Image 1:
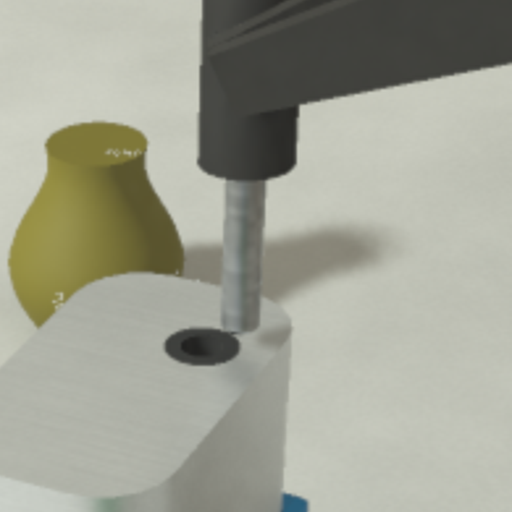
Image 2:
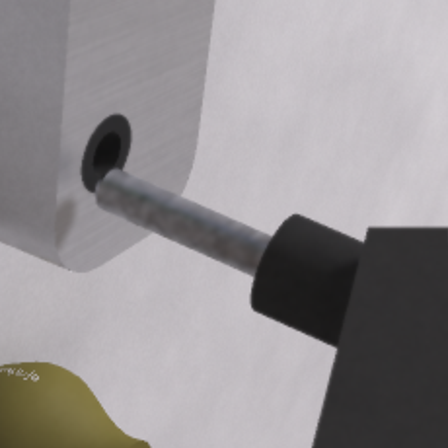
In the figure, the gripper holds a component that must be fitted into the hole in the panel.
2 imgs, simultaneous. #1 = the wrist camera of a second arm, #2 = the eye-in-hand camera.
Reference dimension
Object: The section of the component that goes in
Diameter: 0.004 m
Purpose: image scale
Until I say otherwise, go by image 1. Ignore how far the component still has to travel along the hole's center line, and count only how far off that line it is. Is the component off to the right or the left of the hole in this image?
The right
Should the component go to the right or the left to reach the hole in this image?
The left
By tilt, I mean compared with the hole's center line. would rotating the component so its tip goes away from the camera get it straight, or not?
yes
